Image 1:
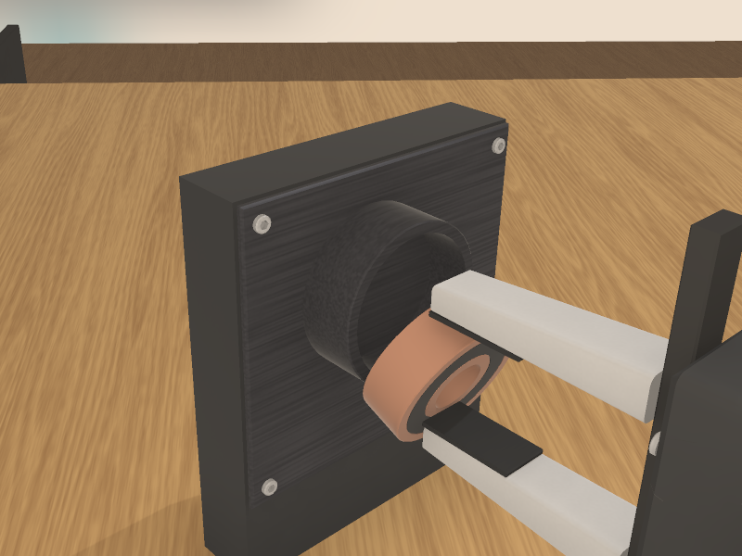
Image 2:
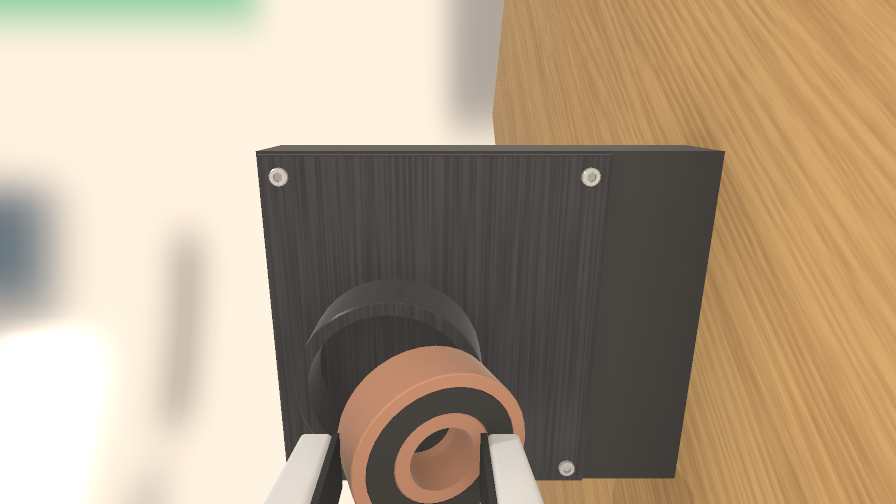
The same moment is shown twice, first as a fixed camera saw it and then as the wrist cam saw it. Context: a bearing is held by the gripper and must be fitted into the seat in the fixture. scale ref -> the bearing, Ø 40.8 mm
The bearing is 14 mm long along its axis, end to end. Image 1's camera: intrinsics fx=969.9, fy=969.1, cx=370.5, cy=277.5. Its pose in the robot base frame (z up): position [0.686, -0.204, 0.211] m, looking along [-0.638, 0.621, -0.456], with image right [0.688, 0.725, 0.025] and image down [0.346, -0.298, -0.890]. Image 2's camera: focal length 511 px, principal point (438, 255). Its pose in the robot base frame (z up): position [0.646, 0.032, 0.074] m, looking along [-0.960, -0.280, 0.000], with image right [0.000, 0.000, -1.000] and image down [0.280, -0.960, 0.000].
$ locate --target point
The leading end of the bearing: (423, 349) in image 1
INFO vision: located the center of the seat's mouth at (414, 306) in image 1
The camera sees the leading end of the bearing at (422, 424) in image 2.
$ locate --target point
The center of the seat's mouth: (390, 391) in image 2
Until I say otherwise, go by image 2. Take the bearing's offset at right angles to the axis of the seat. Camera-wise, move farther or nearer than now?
Nearer
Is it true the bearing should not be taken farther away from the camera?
Yes
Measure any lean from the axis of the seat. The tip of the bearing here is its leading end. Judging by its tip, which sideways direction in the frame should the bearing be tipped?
Right
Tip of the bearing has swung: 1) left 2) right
1
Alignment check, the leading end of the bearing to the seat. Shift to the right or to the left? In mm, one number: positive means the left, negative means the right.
9
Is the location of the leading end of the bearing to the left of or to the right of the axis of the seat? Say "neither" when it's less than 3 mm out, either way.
right
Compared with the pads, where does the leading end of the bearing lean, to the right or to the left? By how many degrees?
22 degrees left
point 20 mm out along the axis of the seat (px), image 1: (470, 335)
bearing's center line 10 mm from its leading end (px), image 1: (448, 376)
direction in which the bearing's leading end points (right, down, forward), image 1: [-0.63, -0.65, 0.42]
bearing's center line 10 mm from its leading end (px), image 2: (437, 449)
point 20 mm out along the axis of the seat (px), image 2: (381, 440)
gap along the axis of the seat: 8 mm
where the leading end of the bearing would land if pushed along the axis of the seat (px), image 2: (423, 405)
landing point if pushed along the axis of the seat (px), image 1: (401, 338)
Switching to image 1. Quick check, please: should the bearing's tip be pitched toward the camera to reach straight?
No
